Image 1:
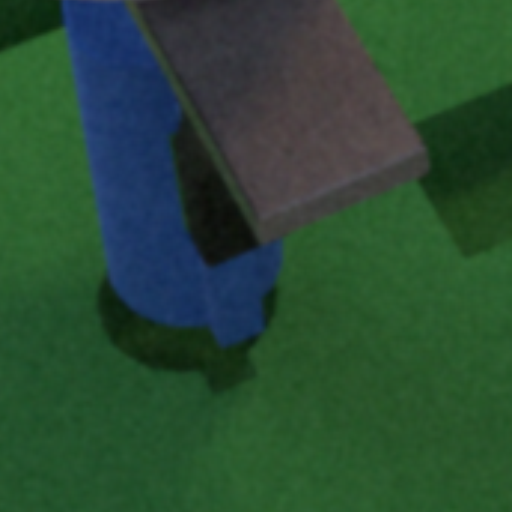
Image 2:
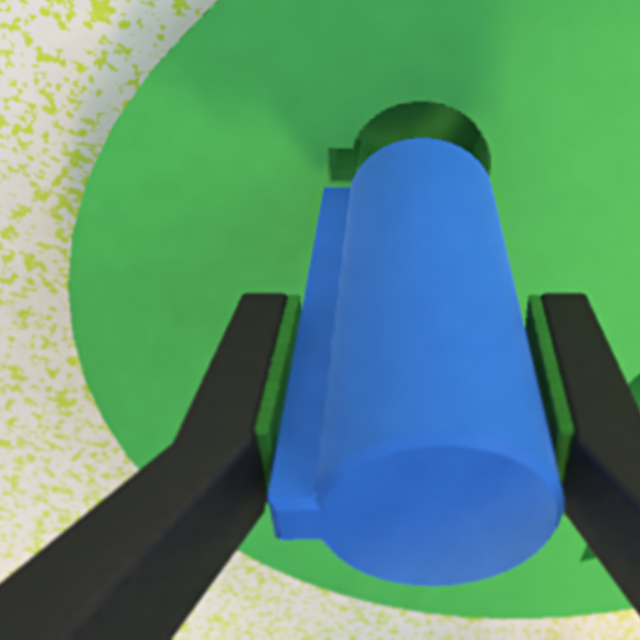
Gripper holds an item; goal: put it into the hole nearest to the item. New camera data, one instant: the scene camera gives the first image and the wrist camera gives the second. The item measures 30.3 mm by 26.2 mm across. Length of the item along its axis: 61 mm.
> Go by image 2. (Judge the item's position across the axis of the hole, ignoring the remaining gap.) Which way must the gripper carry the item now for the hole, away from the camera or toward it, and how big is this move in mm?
Toward the camera, 2.1 mm.
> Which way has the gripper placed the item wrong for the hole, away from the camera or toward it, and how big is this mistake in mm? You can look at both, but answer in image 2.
Away from the camera, 2.1 mm.
